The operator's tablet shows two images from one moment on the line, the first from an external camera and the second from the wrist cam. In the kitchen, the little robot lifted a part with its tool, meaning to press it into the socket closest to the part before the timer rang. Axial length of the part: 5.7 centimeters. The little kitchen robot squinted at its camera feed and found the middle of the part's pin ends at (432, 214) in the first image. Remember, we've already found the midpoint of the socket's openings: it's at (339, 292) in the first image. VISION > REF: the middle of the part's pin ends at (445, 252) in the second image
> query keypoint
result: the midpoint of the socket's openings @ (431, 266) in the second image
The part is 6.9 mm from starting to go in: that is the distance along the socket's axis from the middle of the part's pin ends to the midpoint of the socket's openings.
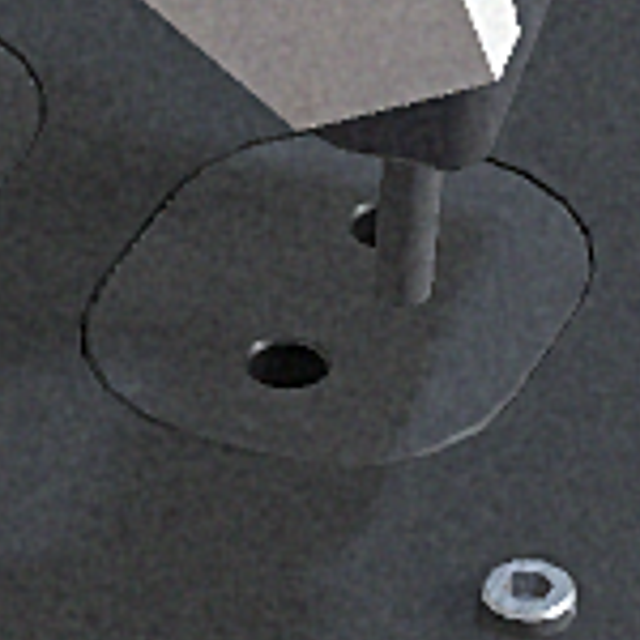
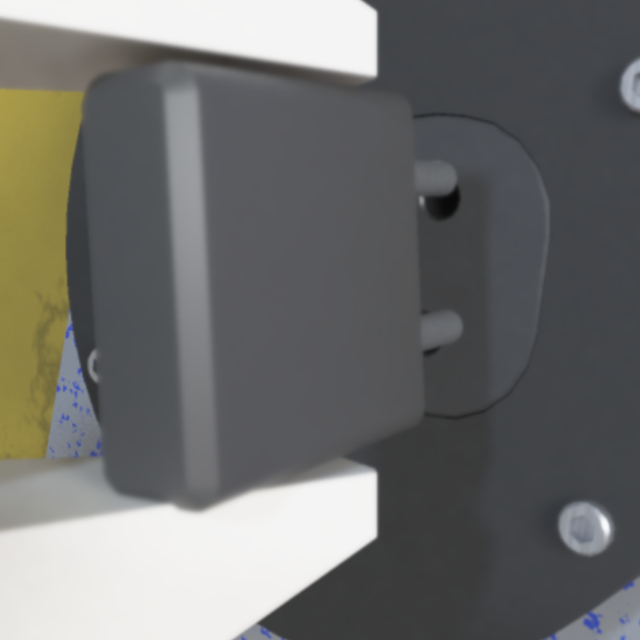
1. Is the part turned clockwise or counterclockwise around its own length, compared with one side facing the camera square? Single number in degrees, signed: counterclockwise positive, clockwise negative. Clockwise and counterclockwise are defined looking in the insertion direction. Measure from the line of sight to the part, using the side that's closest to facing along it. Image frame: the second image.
-6

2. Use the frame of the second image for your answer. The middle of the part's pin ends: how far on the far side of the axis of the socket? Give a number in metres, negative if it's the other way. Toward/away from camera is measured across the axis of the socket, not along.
-0.0065

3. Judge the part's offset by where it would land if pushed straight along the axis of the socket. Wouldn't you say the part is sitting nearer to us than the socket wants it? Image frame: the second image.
Yes

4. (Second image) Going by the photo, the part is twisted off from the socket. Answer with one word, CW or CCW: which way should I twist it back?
CW

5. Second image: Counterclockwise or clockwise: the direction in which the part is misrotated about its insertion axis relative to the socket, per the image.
counterclockwise

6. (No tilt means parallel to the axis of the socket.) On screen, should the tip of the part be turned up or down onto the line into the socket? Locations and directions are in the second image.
down

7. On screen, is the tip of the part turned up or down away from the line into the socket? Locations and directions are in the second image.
up

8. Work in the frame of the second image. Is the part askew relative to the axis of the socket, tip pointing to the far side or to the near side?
Far side

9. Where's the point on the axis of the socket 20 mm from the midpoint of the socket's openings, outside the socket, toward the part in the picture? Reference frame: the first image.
(343, 67)

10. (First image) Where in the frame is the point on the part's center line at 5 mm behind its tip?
(437, 161)

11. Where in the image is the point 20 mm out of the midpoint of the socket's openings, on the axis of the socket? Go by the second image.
(345, 271)

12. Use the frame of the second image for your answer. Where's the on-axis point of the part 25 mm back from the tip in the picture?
(339, 266)

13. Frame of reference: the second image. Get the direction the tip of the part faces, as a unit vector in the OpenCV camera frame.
[0.60, -0.08, 0.80]

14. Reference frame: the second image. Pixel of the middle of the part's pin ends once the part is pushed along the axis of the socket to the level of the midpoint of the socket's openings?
(472, 251)

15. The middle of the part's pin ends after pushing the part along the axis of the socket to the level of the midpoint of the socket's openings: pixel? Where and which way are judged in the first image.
(430, 291)
